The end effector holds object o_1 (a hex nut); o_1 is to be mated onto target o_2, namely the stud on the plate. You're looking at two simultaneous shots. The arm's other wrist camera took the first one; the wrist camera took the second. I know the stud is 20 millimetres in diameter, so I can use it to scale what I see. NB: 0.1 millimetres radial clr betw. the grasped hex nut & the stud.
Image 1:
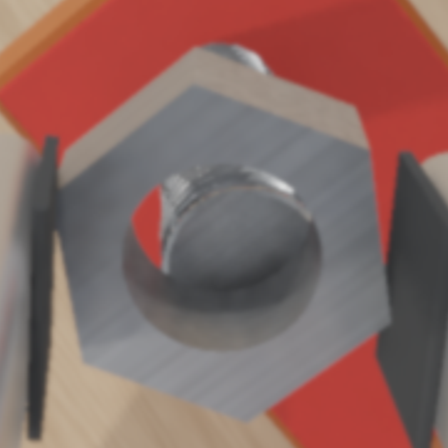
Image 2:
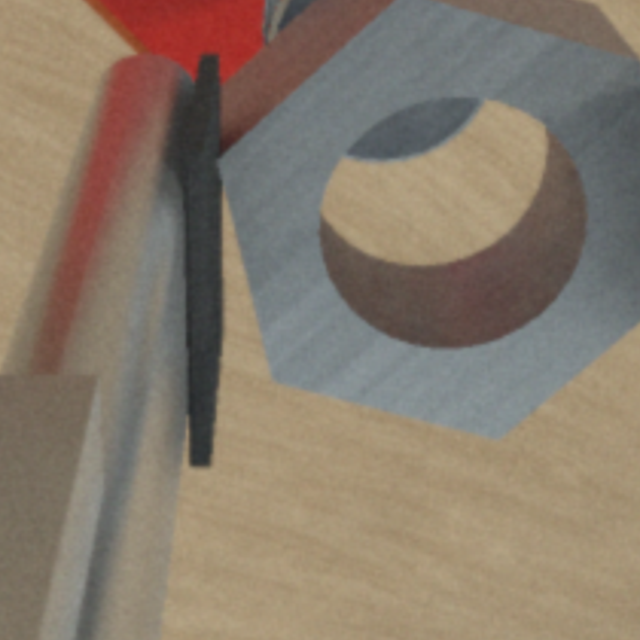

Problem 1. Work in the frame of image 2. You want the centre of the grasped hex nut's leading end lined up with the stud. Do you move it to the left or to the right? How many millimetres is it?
left, 1.6 mm
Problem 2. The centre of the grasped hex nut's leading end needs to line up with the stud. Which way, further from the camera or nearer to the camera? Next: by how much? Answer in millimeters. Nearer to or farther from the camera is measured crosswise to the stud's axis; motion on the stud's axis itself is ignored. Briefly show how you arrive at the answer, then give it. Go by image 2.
Image 2: leading end at (426, 152), stud at (383, 55)
Image 1: leading end at (221, 207), stud at (246, 268)
Let g be the gap along the axis, d the offset away from image 2's camera, and s the offset to the right in image 2
s ≈ 1.6 mm
In image 2 it looks 8.6 mm out along the axis: 0.28 g + 0.96 d - 0.02 s = 8.6
In image 1 it looks -7.2 mm out along the axis: 0.36 g - 0.93 d + 0.01 s = -7.2
Solving: g = 1.8 mm, d = 8.5 mm
Answer: nearer, 8.5 mm
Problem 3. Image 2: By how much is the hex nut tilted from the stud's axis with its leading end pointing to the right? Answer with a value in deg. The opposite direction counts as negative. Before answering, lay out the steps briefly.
Leading end at (426, 152)
10 mm back along its center line: (441, 193)
If it were straight, that would be at (436, 193)
The difference has a component of 5.0 px to the right
At about 12.81 px/mm, that's 5.0 / 12.81 = 0.4 mm
Its tail end leans asin(0.4 / 10) = 2° that way, so its leading end points to the left
Answer: -2
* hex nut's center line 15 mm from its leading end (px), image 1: (221, 253)
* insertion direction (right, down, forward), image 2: [-0.02, -0.34, 0.94]
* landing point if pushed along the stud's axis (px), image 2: (424, 145)
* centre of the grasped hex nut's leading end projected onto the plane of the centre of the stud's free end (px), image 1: (220, 202)
